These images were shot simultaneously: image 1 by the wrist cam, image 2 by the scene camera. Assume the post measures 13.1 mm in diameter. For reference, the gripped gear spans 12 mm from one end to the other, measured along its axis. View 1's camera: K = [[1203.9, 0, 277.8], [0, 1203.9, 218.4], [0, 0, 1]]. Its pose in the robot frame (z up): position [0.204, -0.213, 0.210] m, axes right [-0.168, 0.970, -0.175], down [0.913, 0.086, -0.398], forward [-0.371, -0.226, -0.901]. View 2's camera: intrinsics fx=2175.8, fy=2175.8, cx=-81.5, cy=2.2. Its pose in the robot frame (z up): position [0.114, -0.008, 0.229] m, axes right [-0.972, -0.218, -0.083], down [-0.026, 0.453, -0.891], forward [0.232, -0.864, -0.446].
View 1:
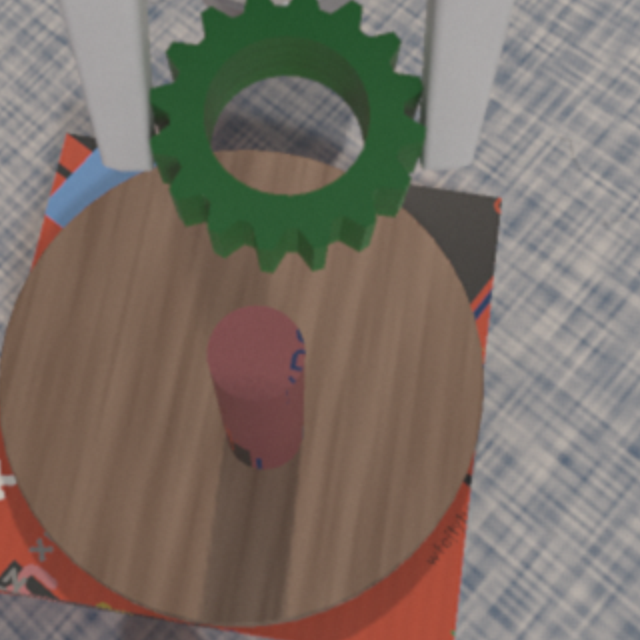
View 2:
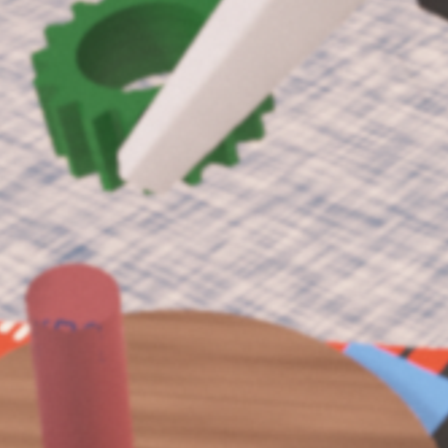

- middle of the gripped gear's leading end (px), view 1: [286, 148]
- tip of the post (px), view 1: [256, 352]
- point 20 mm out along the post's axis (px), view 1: [251, 305]
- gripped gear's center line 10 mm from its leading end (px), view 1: [286, 119]
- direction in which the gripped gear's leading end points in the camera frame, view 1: [0.01, 0.24, 0.97]
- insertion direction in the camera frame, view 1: [0.01, 0.38, 0.93]
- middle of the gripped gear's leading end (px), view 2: [162, 117]
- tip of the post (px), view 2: [72, 296]
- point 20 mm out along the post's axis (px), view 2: [60, 185]
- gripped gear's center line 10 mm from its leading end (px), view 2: [145, 55]
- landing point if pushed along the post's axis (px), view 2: [175, 312]
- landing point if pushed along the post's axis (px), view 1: [288, 255]

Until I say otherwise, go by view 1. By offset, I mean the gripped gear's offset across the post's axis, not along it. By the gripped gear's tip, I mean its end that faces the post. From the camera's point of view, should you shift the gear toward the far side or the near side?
The near side

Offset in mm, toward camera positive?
-13.5 mm

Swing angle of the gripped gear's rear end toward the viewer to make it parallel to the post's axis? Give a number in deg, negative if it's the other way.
-9

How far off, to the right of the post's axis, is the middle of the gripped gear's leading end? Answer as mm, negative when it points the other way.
5.1

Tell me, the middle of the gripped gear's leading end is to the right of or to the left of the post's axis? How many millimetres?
right, 5.1 mm
